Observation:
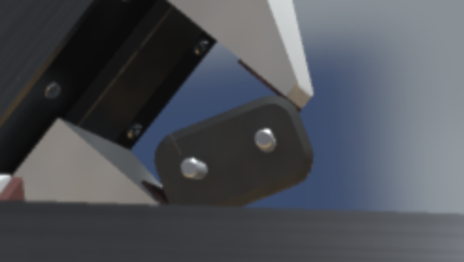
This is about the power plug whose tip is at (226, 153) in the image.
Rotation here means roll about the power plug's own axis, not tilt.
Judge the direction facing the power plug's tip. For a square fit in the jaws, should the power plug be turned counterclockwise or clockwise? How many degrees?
counterclockwise, 29°
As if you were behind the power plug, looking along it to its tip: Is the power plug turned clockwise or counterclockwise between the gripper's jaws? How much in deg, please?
counterclockwise, 29°
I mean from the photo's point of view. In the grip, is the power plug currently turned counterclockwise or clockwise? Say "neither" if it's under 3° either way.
clockwise
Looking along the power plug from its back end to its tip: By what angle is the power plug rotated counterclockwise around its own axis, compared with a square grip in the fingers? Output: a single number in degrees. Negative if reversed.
29
